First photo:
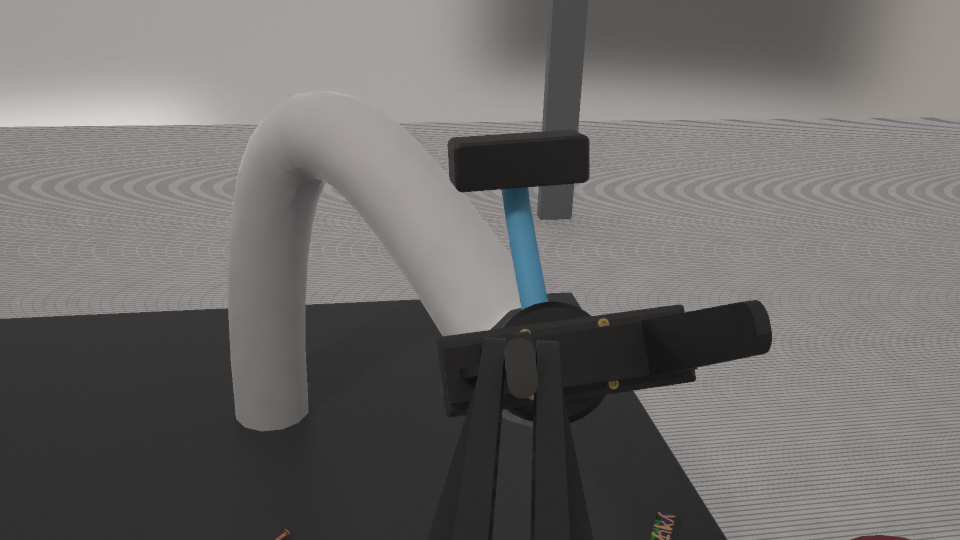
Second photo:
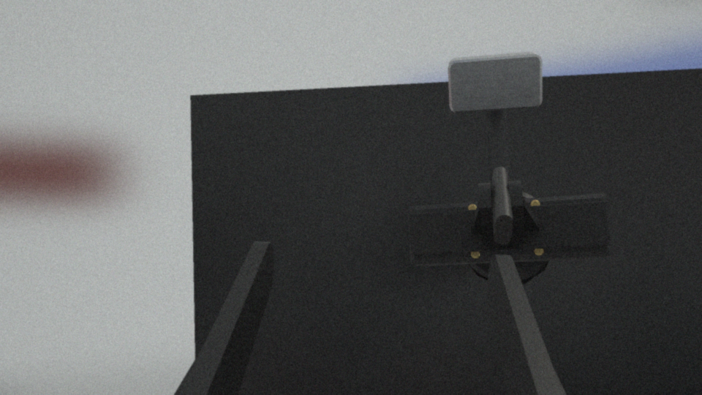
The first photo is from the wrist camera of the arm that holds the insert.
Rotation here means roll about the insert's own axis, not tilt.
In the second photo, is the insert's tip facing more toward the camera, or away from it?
Toward
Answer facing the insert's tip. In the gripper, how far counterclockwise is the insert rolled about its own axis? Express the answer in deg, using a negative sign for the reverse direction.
-10
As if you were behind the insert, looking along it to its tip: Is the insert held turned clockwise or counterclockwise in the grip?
Counterclockwise
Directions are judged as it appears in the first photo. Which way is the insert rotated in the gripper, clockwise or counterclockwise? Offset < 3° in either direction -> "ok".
Counterclockwise
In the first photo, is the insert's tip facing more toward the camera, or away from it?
Away
